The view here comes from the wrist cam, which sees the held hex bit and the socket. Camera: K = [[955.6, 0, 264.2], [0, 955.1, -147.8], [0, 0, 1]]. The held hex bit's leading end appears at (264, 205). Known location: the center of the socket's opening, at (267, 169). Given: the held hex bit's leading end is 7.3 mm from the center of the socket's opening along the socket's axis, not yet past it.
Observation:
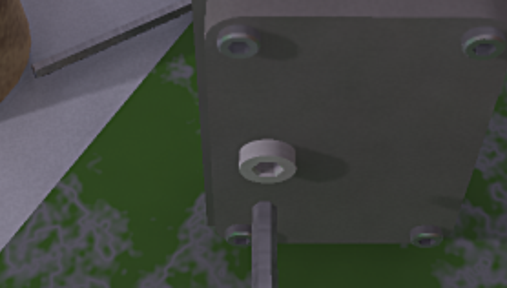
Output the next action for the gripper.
Shift the held hex bit 0.5 mm to the right and 1.1 mm further from the camera. Then guide it straight in.

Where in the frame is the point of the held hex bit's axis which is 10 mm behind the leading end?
(264, 263)

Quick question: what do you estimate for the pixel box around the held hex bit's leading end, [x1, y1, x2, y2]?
[253, 200, 276, 210]

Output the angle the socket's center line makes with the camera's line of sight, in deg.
63

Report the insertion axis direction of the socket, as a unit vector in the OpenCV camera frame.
[0.00, -0.70, 0.72]

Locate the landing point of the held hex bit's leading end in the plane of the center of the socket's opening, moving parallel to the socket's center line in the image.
(264, 166)

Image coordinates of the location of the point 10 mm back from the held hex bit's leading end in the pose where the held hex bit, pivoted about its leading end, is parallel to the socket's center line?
(264, 263)
